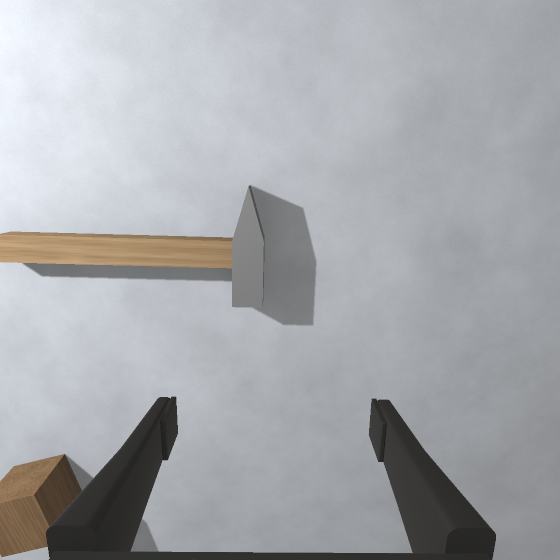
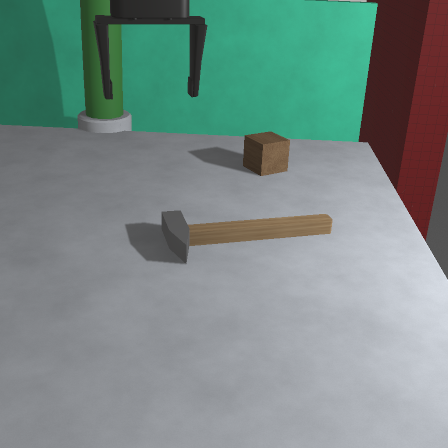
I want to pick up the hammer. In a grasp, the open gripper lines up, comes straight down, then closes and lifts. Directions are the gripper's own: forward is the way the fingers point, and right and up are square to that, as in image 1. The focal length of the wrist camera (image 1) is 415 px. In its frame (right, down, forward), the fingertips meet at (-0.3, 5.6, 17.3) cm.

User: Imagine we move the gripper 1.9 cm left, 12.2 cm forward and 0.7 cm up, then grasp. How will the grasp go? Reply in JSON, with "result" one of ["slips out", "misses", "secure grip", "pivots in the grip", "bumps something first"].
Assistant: {"result": "misses"}

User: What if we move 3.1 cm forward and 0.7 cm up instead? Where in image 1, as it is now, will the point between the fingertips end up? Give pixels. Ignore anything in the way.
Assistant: (274, 366)

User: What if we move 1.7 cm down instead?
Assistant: (273, 450)

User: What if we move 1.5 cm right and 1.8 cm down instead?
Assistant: (307, 452)

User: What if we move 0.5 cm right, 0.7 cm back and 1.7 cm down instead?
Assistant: (285, 462)
